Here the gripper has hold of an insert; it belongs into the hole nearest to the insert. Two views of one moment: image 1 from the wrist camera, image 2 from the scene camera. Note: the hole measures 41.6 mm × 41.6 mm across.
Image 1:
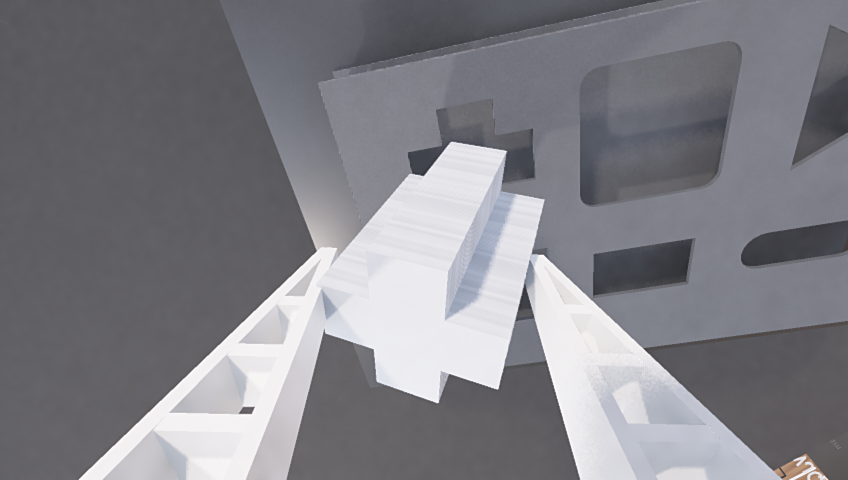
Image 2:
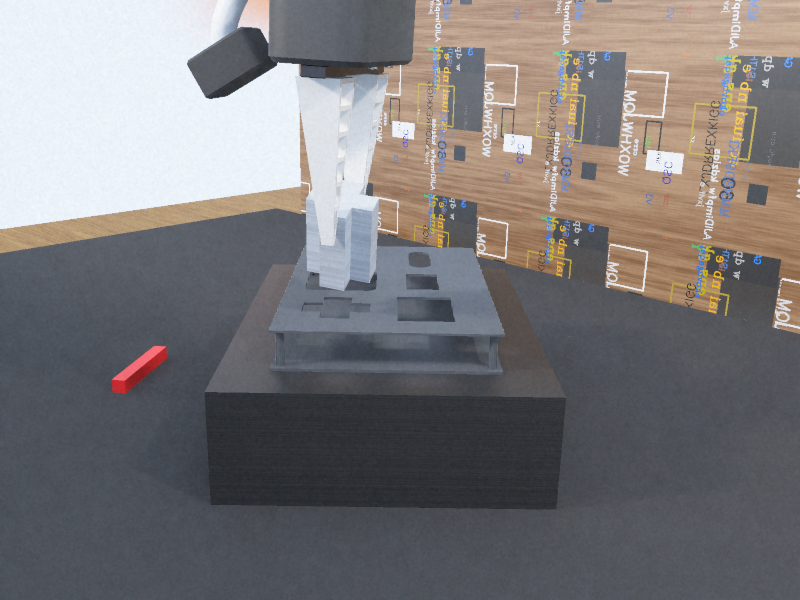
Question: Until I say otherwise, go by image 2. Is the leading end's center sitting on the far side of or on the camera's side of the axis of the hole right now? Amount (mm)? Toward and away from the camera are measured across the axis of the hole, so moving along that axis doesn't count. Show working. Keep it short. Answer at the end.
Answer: Image 2: leading end at [341, 269], hole at [336, 307]
Image 1: leading end at [471, 208], hole at [472, 166]
Let g be the gap along the axis, d the offset away from image 2's camera, and s the offset to the right in image 2
s ≈ 3.2 mm
In image 2 it looks 22.5 mm out along the axis: 0.95 g + 0.31 d = 22.5
In image 1 it looks -3.7 mm across the axis (right is positive): 1.0 d - 0.07 s = -3.7
Solving: g = 24.8 mm, d = -3.5 mm
So: Camera's side, 3.5 mm

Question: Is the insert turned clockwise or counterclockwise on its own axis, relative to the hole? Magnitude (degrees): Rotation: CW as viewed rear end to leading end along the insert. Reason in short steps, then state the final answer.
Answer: Across its leading end, its midline runs from [311, 263] to [372, 275]
Matched to the hole, that would run from [309, 268] to [373, 271]
So it's rolled about 14° clockwise
So: Clockwise, 14°

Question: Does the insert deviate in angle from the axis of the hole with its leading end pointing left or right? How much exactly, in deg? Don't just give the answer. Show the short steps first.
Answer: Leading end at [341, 269]
50 mm back along its center line: [342, 198]
If it were straight, that would be at [341, 187]
The difference has a component of 1.2 px right
At about 1.75 px/mm, that's 1.2 / 1.75 = 0.7 mm
Its rear end leans asin(0.7 / 50) = 1° that way, so its leading end points left
So: Left, 1°

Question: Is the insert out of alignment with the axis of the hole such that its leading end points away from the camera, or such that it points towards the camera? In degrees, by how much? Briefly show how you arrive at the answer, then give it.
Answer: If it were straight, the insert would be seen about 74° from end-on
It's seen about 53° from end-on
Its rear end leans 74 - 53 = 21° towards the camera, so its leading end points away from the camera
So: Away, 21°
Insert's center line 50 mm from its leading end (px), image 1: [406, 335]
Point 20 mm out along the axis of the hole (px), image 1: [479, 189]
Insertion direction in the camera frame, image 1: [0.00, -0.50, 0.86]
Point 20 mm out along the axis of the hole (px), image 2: [336, 276]
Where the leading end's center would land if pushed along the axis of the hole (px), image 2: [341, 309]
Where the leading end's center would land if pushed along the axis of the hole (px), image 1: [464, 177]

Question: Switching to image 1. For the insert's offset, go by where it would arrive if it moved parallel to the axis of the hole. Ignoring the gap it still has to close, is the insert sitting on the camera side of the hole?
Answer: No

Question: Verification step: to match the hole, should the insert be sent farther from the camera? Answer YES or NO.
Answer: NO

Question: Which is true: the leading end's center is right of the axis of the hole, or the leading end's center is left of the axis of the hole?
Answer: Left

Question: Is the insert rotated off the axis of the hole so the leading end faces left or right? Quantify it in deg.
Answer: Right, 21°

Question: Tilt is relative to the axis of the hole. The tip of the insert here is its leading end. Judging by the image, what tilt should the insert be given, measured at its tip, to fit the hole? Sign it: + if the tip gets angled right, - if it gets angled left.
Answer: -21°
